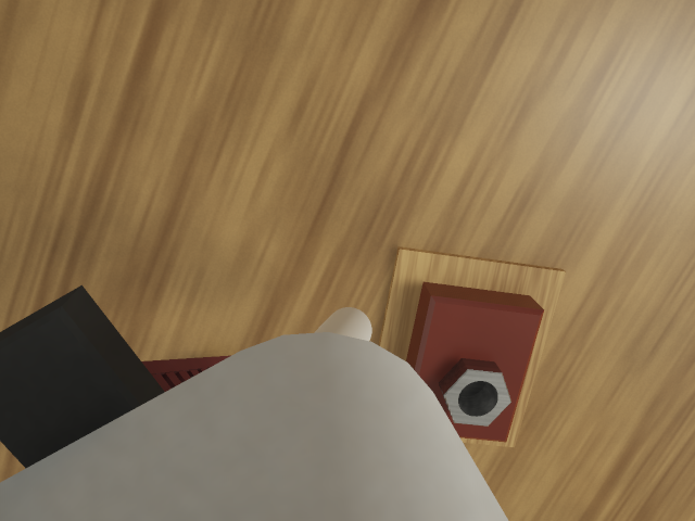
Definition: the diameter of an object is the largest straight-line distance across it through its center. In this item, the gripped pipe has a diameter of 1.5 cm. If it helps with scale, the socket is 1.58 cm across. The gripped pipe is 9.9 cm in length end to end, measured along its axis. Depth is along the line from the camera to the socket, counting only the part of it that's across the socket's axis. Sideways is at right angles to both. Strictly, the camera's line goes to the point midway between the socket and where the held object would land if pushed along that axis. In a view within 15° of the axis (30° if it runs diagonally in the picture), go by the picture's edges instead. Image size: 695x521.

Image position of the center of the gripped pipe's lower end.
(349, 329)
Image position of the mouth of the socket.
(478, 398)
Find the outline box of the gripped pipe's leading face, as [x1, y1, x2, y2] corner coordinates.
[326, 307, 371, 352]
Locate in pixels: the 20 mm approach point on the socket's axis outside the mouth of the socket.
(494, 428)
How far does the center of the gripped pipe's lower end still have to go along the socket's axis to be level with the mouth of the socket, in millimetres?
22 mm
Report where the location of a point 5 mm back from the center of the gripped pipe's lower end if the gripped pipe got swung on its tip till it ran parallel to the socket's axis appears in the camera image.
(350, 336)
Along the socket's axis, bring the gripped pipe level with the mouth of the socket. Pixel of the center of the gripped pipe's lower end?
(343, 303)
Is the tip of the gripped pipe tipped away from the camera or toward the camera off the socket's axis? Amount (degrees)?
17° away
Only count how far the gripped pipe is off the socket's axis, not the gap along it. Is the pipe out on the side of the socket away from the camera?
No
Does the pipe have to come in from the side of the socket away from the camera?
No
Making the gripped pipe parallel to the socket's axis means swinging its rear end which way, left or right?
right
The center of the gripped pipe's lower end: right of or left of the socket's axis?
left
